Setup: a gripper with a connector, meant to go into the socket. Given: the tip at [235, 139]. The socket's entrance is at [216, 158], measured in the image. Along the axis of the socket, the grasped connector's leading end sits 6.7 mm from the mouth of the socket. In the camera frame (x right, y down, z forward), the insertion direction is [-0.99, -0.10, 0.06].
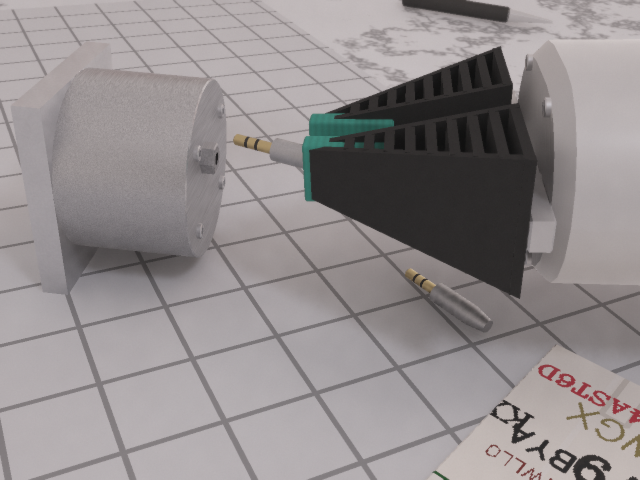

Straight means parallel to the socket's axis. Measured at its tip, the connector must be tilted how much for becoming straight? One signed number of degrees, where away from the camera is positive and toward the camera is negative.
-18.8°

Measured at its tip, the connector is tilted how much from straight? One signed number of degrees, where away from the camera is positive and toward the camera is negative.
+18.8°

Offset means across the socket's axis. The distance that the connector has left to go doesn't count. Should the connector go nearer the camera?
No

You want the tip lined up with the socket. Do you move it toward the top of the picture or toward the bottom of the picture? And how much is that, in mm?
Down, 6.6 mm

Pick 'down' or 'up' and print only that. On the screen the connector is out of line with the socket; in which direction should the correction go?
down
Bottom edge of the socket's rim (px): [216, 165]
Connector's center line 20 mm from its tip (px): [292, 154]
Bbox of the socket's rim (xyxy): [215, 152, 217, 165]
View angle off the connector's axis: 61.2 degrees
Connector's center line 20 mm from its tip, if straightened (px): [299, 145]
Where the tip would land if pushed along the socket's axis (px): [213, 137]
